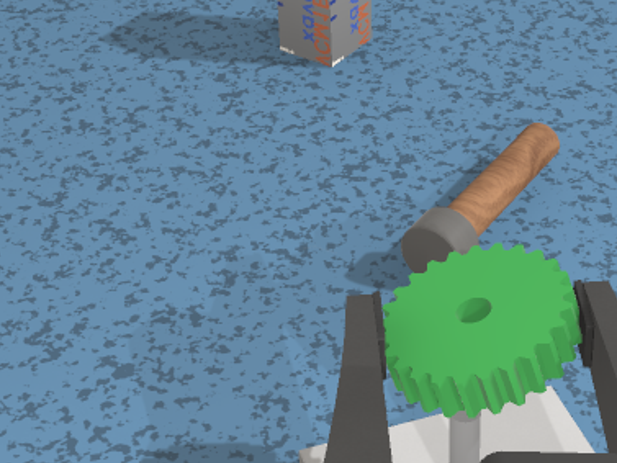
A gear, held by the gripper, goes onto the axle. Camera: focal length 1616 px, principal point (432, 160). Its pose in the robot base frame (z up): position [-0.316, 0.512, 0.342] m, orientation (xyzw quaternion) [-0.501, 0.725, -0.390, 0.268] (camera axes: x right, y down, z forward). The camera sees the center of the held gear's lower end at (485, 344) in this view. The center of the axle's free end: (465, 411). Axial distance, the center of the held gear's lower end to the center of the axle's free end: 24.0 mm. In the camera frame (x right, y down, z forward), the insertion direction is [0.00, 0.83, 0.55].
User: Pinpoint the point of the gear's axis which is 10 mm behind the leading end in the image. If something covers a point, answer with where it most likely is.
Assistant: (476, 317)

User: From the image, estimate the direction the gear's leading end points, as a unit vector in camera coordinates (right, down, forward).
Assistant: [0.27, 0.78, 0.57]

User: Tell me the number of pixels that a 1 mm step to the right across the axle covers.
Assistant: 3.6

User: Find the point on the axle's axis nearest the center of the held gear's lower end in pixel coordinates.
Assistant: (466, 345)

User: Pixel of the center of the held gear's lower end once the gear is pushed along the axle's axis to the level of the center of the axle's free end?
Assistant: (483, 411)

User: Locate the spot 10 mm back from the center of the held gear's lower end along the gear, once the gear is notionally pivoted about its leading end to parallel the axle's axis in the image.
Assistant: (486, 315)

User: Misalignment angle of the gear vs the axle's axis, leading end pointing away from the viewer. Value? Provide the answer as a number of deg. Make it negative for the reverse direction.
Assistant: 3

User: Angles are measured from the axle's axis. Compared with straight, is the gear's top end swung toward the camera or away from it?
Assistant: The top end is swung toward the camera.

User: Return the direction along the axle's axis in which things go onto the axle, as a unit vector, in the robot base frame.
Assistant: [0.00, 0.00, -1.00]

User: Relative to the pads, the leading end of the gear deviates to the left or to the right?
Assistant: Right

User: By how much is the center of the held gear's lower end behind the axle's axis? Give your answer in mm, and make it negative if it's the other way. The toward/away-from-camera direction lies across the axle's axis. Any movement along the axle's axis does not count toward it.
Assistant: 0.4

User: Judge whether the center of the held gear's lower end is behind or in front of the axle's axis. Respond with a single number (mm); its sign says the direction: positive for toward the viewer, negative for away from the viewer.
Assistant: -0.4

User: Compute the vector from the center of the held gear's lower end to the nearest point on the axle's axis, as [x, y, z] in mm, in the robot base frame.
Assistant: [1.6, 4.9, 0.0]

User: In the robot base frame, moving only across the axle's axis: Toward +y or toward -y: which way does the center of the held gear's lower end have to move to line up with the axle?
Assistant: +y

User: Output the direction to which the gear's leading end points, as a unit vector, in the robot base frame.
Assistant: [-0.06, -0.27, -0.96]

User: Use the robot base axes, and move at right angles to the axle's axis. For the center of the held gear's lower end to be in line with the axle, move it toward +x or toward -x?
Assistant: +x
